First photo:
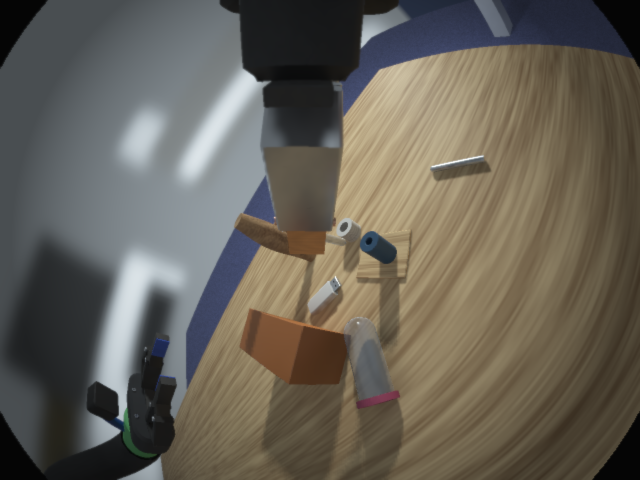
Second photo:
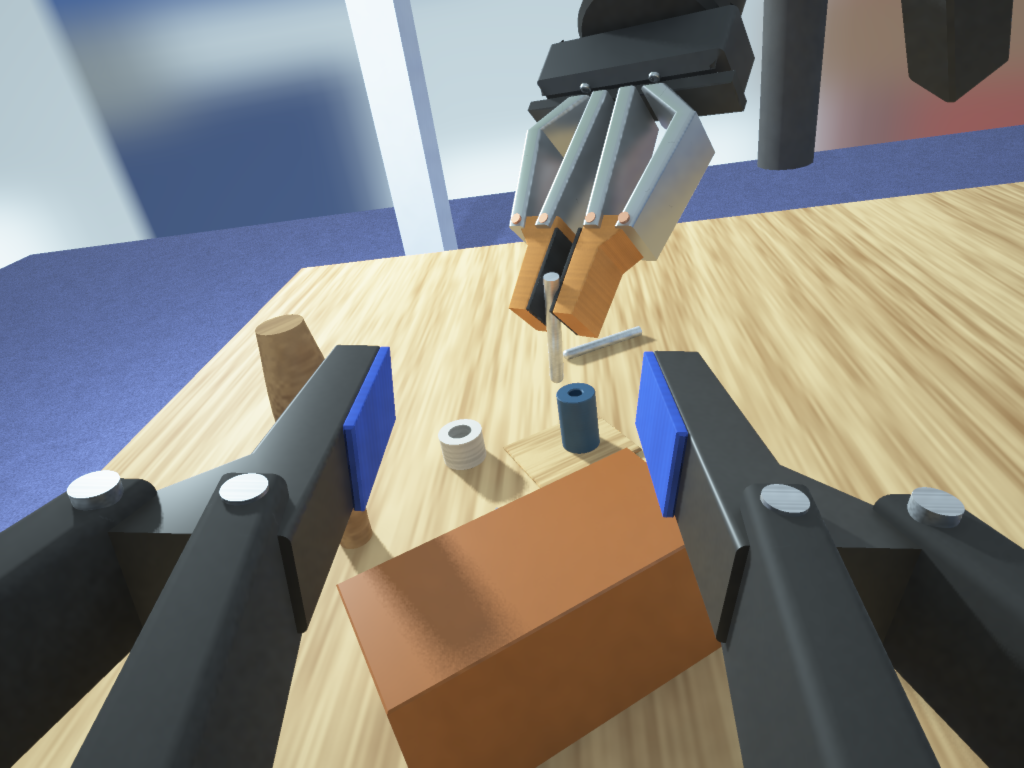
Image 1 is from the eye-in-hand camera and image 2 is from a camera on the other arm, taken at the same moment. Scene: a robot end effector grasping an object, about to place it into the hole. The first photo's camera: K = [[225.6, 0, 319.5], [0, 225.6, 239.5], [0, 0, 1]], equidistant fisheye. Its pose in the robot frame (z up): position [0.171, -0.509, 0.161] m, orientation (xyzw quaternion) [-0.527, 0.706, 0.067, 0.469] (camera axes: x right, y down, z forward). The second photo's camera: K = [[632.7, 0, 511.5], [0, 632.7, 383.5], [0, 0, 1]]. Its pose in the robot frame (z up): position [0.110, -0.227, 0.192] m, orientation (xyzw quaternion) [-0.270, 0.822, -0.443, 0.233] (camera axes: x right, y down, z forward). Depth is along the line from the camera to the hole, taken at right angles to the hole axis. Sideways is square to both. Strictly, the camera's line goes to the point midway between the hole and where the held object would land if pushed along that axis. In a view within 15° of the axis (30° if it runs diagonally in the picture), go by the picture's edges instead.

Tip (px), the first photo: (345, 243)
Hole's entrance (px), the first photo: (368, 241)
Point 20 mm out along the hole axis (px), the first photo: (352, 230)
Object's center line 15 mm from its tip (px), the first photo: (330, 239)
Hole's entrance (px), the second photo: (575, 392)
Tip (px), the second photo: (557, 381)
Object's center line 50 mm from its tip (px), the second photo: (551, 289)
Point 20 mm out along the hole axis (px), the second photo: (571, 356)
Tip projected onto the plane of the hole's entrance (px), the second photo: (560, 406)
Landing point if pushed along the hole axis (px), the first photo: (356, 249)

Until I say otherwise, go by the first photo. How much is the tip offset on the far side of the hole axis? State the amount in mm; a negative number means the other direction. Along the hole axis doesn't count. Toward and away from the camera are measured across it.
8

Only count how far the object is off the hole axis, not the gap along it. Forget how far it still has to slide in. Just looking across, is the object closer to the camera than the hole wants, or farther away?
farther away

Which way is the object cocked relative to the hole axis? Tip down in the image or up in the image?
Up

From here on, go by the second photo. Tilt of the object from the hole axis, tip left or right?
Left
